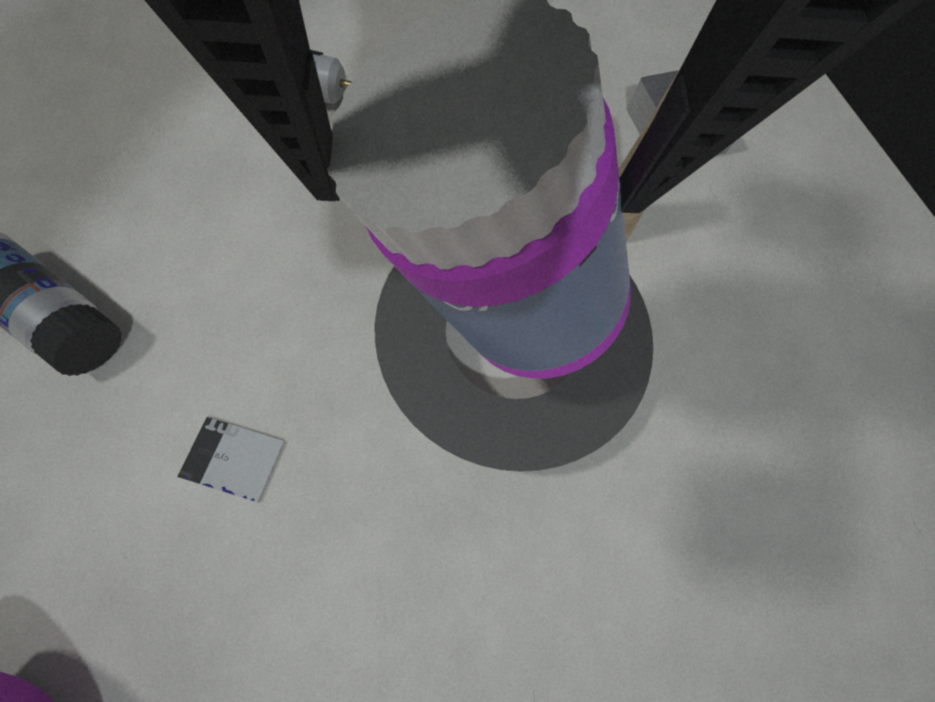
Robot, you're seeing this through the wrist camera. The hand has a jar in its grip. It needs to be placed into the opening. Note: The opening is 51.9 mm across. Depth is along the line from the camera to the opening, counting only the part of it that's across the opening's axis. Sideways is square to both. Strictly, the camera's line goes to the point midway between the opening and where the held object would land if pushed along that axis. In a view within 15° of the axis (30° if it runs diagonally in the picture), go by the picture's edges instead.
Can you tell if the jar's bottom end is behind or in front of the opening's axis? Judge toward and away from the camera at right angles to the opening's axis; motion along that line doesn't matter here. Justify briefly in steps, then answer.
Leading end at (543, 300), opening at (513, 332)
Gap along the axis ≈ 39.7 mm
Pushed straight in, it lands at (520, 346)
Its miss has a component of 9.5 px toward the viewer
Scale that way ≈ 2.42 px/mm
Offset = 9.5 / 2.42 = 3.9 mm
So: In front
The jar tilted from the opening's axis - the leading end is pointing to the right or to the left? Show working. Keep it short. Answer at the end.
Leading end at (543, 300)
50 mm back along its center line: (497, 204)
If it were straight, that would be at (597, 196)
The difference has a component of 86.8 px to the left
At about 4.69 px/mm, that's 86.8 / 4.69 = 18.5 mm
Its top leans asin(18.5 / 50) = 22° that way, so its leading end points to the right
So: Right
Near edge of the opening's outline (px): (485, 391)
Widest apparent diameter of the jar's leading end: 155 px
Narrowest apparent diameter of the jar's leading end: 136 px
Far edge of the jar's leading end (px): (569, 234)
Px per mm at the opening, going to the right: 2.6
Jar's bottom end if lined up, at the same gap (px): (535, 284)
